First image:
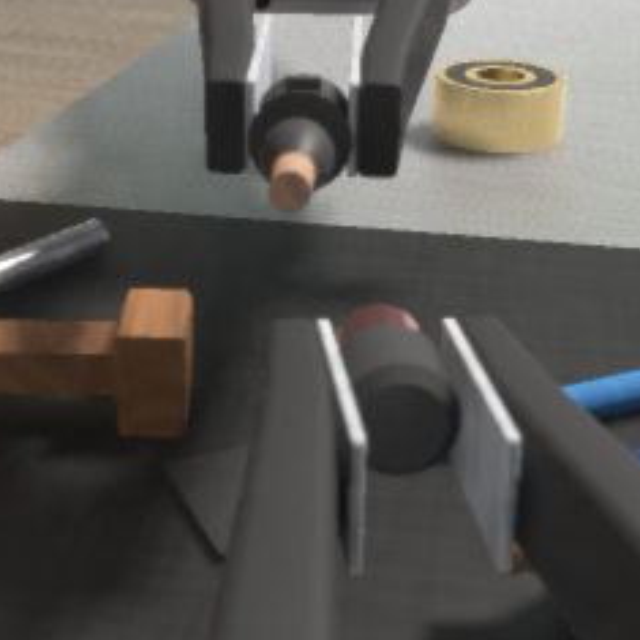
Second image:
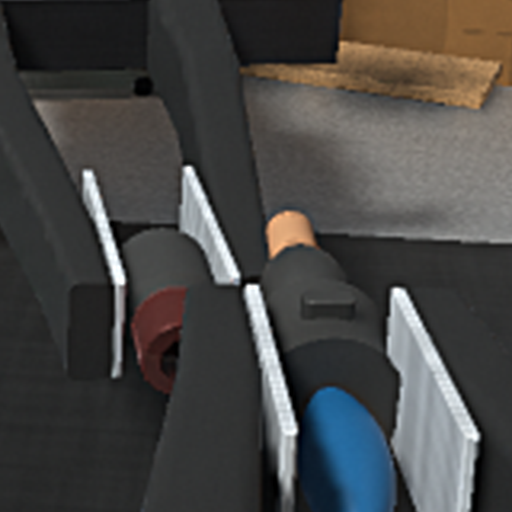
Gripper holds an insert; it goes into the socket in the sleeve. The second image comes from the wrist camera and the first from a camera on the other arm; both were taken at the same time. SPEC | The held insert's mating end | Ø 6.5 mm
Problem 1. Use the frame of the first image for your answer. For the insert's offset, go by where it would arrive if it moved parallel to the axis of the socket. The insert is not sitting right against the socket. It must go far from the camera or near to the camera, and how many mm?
Far from the camera, by 25.3 mm.

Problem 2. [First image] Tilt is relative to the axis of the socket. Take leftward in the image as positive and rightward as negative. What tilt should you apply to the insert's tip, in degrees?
-6°

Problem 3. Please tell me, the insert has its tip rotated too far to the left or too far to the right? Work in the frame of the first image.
Too far to the left.

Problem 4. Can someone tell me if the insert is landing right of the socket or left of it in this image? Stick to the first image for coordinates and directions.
It's landing left of it.
